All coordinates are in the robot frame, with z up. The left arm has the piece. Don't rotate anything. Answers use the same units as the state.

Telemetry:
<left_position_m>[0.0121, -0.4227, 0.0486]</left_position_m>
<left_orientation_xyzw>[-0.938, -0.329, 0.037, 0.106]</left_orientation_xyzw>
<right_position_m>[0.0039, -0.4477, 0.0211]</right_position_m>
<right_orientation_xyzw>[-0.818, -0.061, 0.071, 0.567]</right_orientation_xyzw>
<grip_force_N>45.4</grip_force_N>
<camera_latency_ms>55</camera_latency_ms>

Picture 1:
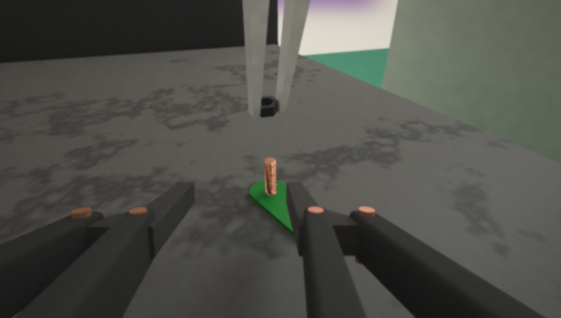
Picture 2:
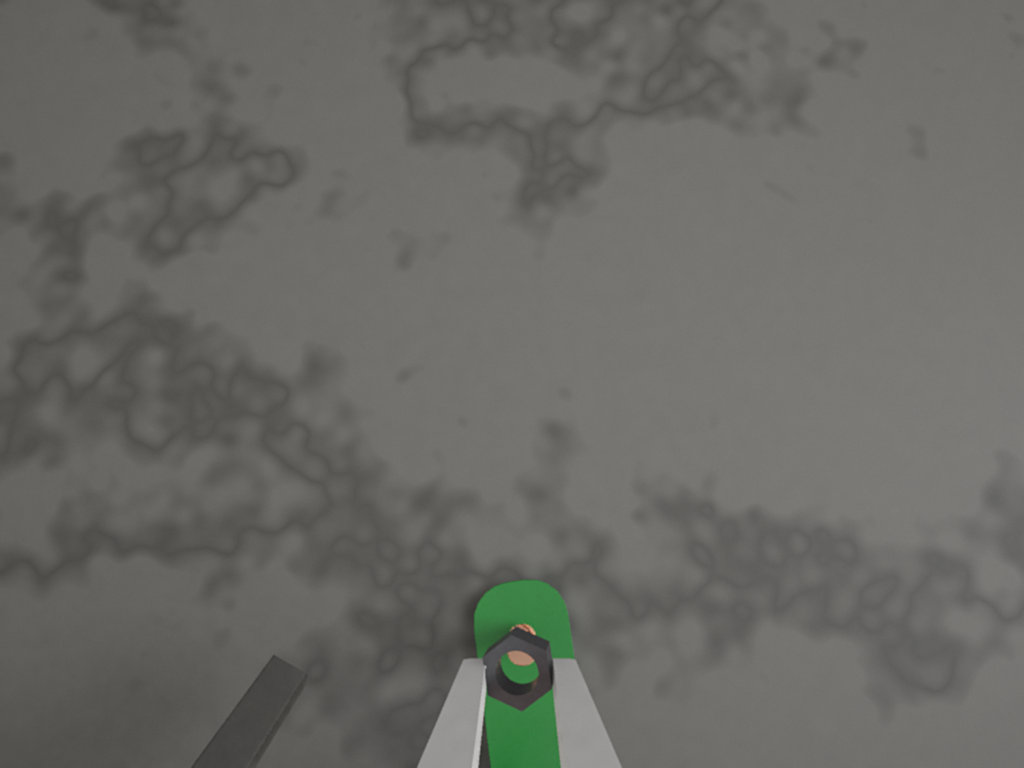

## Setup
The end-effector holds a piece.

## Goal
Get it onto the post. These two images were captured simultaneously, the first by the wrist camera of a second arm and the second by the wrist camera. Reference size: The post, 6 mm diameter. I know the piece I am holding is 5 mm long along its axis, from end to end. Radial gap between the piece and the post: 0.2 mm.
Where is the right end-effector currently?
[0.0039, -0.4477, 0.0211]
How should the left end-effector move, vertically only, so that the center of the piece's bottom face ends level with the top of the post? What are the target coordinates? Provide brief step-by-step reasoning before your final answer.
Now at [0.0121, -0.4227, 0.0486]
Move by [0.0000, 0.0000, -0.0257]
x: 0.0121 + 0.0000 = 0.0121
y: -0.4227 + 0.0000 = -0.4227
z: 0.0486 - 0.0257 = 0.0229
=> [0.0121, -0.4227, 0.0229]
